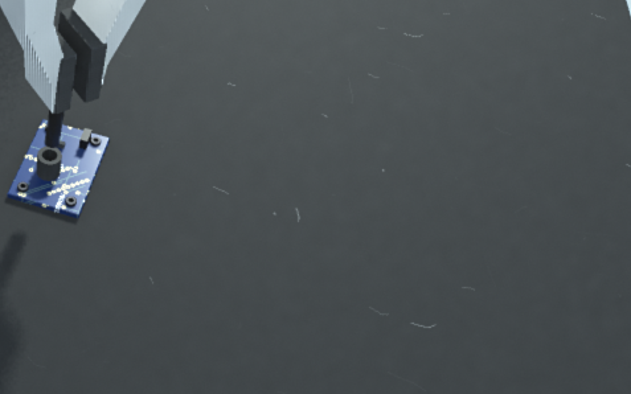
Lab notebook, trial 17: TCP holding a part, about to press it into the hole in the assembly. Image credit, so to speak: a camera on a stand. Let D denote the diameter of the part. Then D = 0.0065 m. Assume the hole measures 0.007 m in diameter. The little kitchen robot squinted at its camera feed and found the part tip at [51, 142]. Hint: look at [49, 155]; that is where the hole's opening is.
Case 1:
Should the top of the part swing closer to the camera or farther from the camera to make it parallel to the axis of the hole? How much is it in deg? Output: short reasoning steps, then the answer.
Leading end at [51, 142]
10 mm back along its center line: [54, 126]
If it were straight, that would be at [53, 126]
The difference has a component of 0.1 px closer to the camera
At about 1.68 px/mm, that's 0.1 / 1.68 = 0.1 mm
Its top leans asin(0.1 / 10) = 1° that way, so its leading end points farther from the camera
Answer: farther, 1°
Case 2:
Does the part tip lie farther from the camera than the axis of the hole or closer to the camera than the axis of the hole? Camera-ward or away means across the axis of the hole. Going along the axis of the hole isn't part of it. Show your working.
Leading end at [51, 142], hole at [49, 155]
Gap along the axis ≈ 14.4 mm
Pushed straight in, it lands at [49, 164]
Its miss has a component of 9.2 px closer to the camera
Scale that way ≈ 1.67 px/mm
Offset = 9.2 / 1.67 = 5.5 mm
Answer: closer
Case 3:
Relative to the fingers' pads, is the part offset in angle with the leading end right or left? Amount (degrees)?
left, 2°
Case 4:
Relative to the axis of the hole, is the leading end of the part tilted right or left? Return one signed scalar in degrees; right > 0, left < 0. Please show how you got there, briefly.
Leading end at [51, 142]
10 mm back along its center line: [54, 126]
If it were straight, that would be at [53, 126]
The difference has a component of 1.2 px right
At about 2.33 px/mm, that's 1.2 / 2.33 = 0.5 mm
Its top leans asin(0.5 / 10) = 3° that way, so its leading end points left
Answer: -3
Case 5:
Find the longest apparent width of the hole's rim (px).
16 px
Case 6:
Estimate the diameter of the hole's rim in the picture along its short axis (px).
11 px
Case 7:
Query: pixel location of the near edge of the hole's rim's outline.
[49, 160]
